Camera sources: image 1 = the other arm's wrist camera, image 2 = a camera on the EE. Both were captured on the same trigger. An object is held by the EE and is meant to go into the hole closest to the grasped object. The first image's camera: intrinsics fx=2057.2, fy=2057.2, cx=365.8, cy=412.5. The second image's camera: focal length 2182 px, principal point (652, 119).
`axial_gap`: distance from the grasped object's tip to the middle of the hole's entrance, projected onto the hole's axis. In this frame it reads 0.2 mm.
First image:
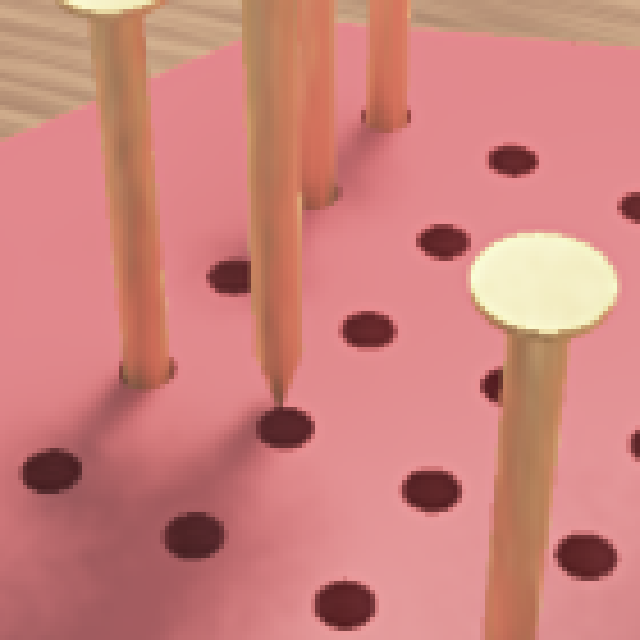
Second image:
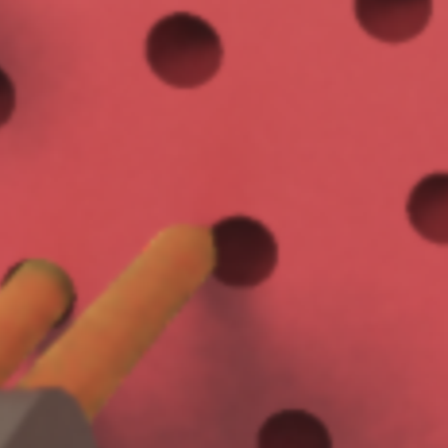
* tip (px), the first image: (279, 404)
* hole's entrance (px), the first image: (285, 428)
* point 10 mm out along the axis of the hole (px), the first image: (283, 349)
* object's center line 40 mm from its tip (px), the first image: (270, 35)
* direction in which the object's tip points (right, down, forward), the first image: [-0.01, 0.73, 0.68]
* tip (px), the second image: (205, 229)
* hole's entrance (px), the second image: (240, 251)
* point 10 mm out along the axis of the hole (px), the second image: (212, 296)
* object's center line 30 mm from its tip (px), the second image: (85, 366)
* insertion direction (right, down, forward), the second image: [0.01, -0.25, 0.97]
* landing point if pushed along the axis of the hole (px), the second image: (206, 229)
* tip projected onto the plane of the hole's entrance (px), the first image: (279, 405)

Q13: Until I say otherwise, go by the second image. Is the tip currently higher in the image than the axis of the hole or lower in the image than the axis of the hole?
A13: higher

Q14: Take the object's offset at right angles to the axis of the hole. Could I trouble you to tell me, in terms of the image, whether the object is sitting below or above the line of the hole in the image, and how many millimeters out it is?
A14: Above, 1.7 mm

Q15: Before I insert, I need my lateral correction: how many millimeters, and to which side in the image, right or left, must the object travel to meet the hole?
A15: 2.4 mm, right

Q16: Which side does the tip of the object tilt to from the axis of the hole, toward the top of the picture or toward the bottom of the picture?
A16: down

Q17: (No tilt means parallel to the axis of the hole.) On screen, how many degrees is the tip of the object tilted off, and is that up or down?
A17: 2°, down

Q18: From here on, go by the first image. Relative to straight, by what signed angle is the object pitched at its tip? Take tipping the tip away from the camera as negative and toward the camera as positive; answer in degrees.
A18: +2°

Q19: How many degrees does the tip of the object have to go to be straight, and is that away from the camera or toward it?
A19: 2°, away from the camera
